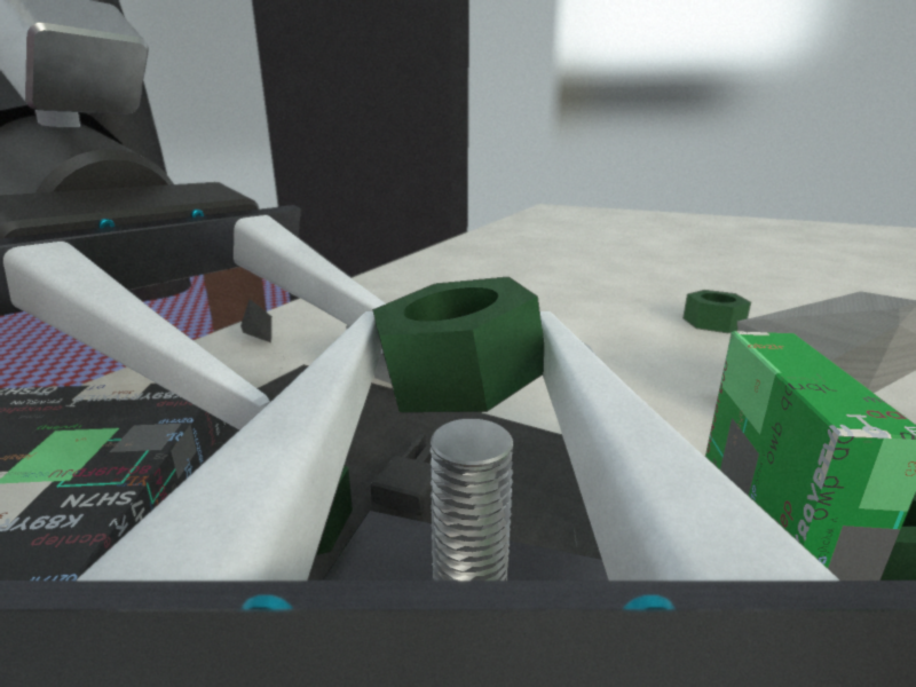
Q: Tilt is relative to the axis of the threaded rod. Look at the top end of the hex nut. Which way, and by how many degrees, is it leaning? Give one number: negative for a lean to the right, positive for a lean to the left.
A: +10°
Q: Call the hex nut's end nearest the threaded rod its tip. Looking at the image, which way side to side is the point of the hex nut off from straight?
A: Right
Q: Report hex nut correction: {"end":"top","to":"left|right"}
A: {"end":"top","to":"right"}
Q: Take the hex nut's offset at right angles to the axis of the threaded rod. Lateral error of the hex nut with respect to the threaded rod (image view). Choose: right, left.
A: Left
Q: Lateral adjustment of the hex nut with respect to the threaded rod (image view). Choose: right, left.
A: Right
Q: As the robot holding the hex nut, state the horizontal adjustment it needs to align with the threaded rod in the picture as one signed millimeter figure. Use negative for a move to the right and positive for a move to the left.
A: -2.1 mm
